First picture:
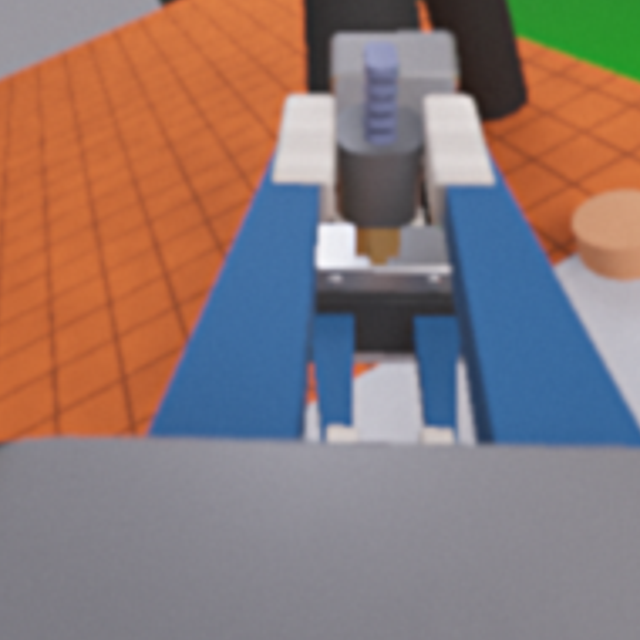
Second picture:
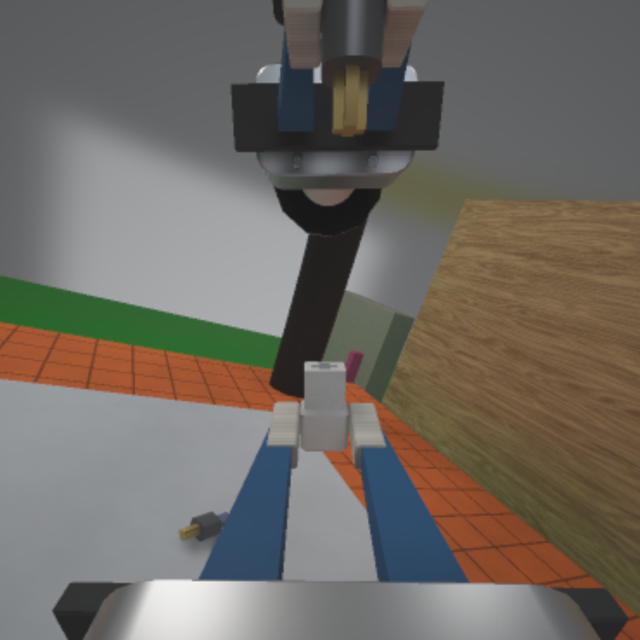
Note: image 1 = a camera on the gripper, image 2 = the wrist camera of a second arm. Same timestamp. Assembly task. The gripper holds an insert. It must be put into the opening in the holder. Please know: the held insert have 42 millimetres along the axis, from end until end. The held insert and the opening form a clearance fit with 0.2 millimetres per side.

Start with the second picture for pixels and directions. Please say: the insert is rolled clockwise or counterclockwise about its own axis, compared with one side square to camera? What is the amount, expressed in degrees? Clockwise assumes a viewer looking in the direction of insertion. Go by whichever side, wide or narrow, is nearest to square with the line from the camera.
7° counterclockwise
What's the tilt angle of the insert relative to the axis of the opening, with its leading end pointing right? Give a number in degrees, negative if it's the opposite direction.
0
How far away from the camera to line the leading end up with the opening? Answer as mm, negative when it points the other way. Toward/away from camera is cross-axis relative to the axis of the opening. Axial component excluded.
4.8
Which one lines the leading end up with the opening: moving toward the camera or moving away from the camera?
Away
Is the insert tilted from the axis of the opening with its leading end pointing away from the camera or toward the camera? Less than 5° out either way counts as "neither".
neither
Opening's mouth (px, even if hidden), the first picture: [395, 485]
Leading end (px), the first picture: [376, 252]
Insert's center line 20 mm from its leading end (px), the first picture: [378, 167]
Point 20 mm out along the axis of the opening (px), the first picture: [398, 431]
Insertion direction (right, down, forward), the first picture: [0.02, 0.86, 0.52]
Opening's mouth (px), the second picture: [324, 366]
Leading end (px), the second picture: [348, 131]
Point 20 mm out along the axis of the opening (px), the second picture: [325, 307]
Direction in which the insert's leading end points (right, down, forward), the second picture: [0.00, 0.93, 0.36]
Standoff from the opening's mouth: 67.0 mm
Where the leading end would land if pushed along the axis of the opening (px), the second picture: [341, 369]
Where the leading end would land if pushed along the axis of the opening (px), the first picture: [372, 466]
